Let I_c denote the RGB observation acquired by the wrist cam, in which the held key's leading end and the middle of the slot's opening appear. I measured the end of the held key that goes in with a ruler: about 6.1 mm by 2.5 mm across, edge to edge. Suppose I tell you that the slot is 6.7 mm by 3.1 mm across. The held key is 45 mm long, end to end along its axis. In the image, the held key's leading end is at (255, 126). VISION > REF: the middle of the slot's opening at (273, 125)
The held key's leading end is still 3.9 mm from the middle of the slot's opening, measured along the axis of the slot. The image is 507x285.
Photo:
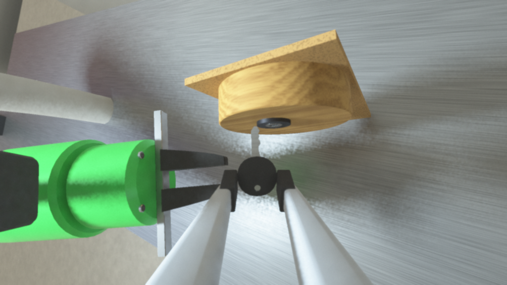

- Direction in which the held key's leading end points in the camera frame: [-0.03, -1.00, 0.06]
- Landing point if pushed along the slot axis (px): (255, 120)

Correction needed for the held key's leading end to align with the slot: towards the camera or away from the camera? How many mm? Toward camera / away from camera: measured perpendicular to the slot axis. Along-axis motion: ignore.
Unclear from this view: probably between 4 mm away and 19 mm away. A closer look or another angle would help.

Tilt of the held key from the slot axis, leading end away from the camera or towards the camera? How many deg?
5° towards

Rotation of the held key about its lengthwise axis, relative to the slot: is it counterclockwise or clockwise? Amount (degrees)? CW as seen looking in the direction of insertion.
Can't tell exactly from this view: probably between 53° clockwise and 3° clockwise. A closer look or another angle would help.
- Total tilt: 5°
